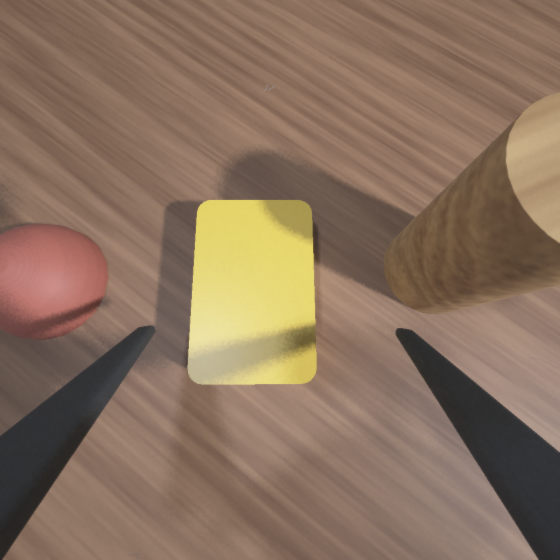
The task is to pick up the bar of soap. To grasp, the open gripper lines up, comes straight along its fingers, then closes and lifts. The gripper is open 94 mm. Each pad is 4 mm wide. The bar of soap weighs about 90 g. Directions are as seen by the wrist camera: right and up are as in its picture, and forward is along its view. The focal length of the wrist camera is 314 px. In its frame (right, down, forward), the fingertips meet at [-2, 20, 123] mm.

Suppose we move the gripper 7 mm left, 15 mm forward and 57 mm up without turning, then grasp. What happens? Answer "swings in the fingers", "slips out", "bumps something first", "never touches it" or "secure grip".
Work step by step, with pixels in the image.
Open fingertips: [151, 192] and [366, 195]
Their height above the table: 38 mm
Way in: clear.
Between the pads: nothing. They close 20 mm to the side of it.
Answer: never touches it

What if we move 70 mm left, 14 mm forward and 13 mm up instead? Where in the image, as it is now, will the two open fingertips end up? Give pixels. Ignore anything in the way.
[6, 295] and [223, 297]

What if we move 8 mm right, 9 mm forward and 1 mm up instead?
[182, 323] and [406, 326]
